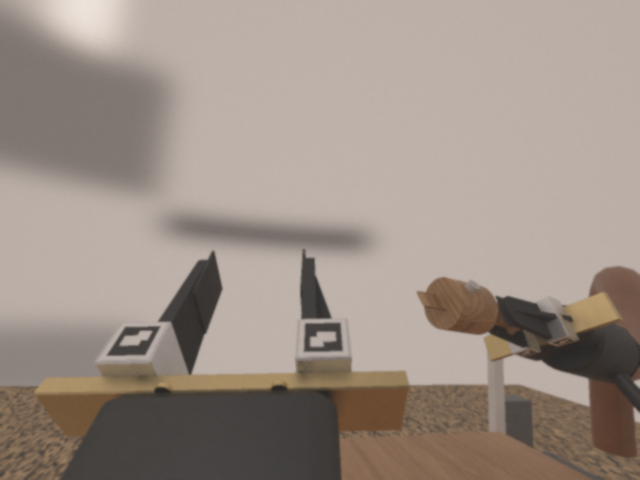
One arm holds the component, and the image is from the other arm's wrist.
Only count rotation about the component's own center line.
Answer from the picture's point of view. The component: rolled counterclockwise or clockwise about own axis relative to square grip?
Counterclockwise
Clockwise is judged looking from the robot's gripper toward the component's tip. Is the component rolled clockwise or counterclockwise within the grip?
Clockwise
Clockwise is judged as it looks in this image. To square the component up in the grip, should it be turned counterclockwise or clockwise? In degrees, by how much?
Clockwise, 16°
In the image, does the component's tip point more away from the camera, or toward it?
Toward
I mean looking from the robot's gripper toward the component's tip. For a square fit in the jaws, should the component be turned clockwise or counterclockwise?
Counterclockwise
